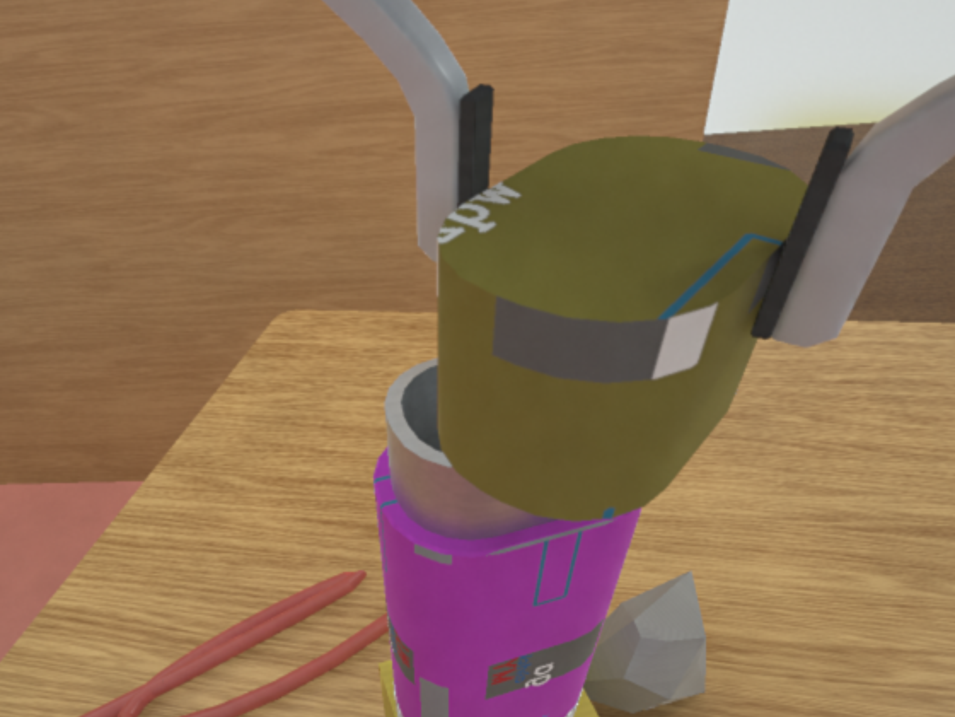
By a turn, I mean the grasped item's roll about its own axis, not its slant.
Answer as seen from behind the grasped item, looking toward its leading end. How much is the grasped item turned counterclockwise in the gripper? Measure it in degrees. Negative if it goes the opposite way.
-11.4
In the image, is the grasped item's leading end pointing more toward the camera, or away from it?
Away
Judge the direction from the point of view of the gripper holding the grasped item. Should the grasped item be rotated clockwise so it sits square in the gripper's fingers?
No
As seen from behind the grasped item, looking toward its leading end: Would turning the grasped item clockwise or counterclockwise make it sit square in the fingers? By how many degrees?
Counterclockwise, 11.4°
